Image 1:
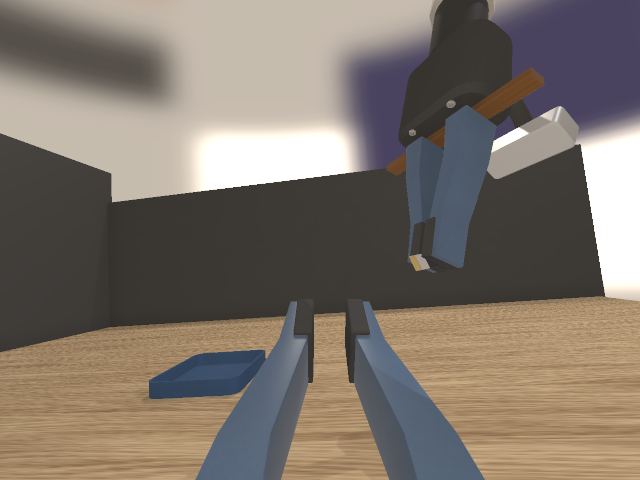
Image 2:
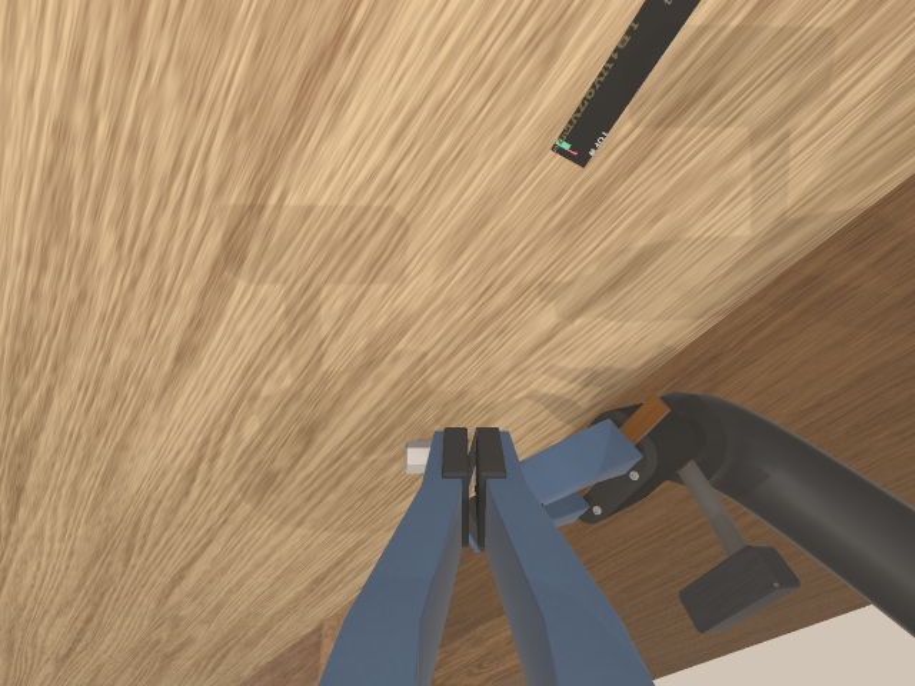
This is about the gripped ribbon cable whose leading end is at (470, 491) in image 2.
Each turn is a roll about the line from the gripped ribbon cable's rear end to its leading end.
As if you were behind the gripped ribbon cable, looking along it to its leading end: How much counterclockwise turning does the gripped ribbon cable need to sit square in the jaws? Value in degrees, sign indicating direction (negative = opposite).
+15.4
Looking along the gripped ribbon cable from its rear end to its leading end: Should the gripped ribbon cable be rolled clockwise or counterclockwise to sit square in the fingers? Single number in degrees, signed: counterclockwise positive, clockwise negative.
+15.4
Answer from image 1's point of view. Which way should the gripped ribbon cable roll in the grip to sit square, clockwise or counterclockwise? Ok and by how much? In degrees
Clockwise, 15.4 degrees
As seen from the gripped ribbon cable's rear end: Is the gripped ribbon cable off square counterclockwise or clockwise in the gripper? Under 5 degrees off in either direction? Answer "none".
Clockwise
